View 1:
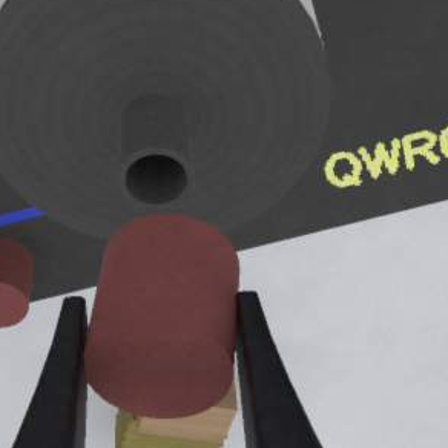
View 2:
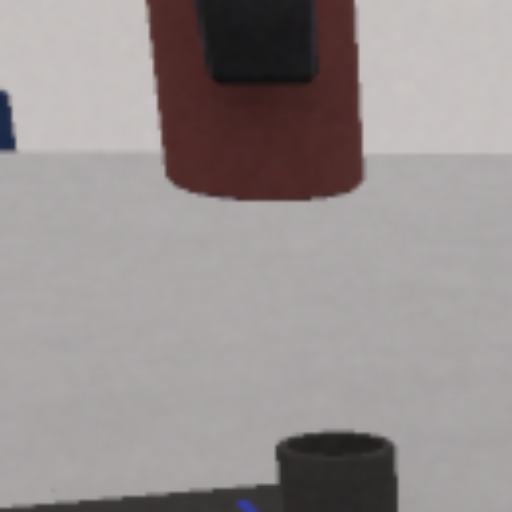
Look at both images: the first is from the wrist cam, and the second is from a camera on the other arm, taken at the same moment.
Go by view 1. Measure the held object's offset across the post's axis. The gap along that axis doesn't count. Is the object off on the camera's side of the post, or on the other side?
the camera's side
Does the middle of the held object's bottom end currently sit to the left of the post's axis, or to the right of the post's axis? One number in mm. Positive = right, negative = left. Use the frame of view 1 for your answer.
2
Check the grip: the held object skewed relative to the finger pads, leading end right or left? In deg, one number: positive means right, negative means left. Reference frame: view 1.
7
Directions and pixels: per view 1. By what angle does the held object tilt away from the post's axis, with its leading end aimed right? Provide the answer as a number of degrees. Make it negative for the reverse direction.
7
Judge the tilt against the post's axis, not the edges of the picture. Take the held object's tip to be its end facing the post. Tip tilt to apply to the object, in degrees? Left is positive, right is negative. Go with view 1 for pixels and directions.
+7°
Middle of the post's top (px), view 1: (156, 179)
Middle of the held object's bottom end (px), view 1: (171, 265)
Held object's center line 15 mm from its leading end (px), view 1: (160, 349)
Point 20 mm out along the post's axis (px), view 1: (158, 270)
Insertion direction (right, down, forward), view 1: [-0.05, -0.69, 0.72]
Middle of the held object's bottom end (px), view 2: (266, 179)
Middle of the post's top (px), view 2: (335, 444)
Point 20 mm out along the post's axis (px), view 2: (322, 230)
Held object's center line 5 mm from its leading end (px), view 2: (261, 121)
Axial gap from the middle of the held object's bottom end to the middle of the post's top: 24 mm
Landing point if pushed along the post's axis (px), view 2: (286, 441)
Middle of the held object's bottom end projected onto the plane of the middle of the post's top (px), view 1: (166, 154)
